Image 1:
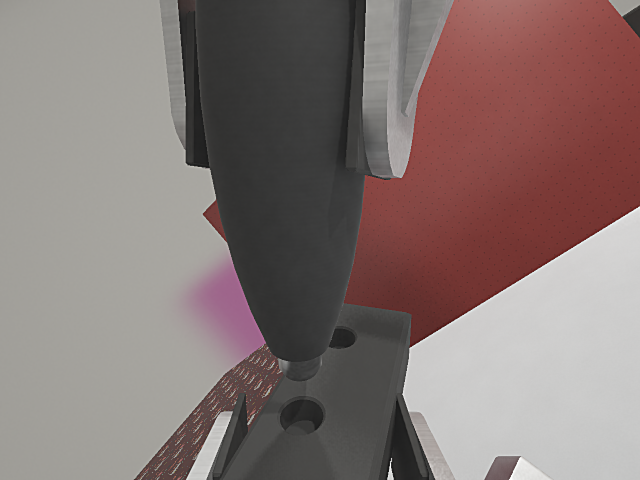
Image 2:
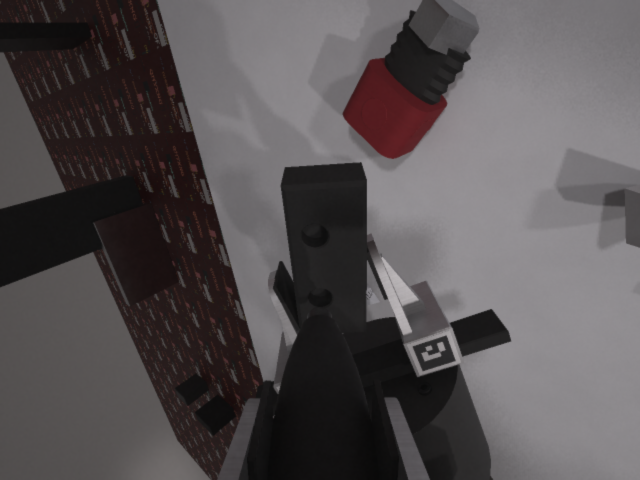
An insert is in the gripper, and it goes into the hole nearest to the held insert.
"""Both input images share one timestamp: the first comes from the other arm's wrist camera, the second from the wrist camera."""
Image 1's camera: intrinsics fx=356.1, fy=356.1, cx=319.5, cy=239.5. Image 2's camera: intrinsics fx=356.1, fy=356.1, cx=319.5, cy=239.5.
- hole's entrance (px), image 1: (301, 414)
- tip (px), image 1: (300, 368)
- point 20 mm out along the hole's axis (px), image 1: (293, 323)
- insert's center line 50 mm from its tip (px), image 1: (283, 58)
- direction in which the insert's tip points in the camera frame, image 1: [0.02, 0.93, 0.36]
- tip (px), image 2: (319, 314)
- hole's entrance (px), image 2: (320, 298)
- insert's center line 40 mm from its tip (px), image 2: (322, 444)
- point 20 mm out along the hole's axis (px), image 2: (320, 345)
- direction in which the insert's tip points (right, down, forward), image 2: [-0.02, -0.51, 0.86]
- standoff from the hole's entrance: 9 mm
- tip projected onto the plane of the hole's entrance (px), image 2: (319, 294)
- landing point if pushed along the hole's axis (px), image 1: (303, 407)

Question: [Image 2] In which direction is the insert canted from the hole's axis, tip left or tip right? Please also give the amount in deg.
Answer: left, 1°

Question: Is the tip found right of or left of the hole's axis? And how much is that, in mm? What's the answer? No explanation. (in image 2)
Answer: 0 mm

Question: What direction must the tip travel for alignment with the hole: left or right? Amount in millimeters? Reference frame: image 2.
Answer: 0 mm

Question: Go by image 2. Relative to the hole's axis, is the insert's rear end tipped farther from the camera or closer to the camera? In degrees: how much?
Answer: closer, 1°

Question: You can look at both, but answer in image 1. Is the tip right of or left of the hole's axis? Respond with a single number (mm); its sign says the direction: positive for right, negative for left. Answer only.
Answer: +1
